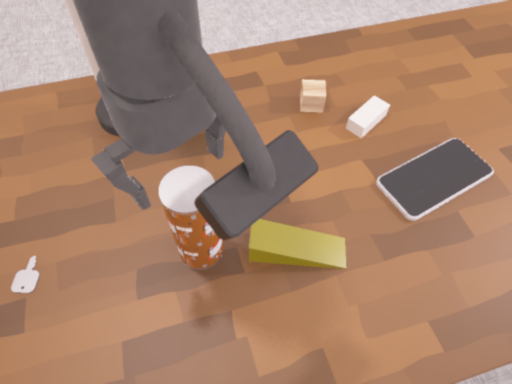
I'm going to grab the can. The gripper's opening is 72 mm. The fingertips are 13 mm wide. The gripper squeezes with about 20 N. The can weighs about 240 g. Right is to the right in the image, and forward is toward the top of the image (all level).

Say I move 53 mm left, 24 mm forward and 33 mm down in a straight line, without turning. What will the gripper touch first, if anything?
Nothing
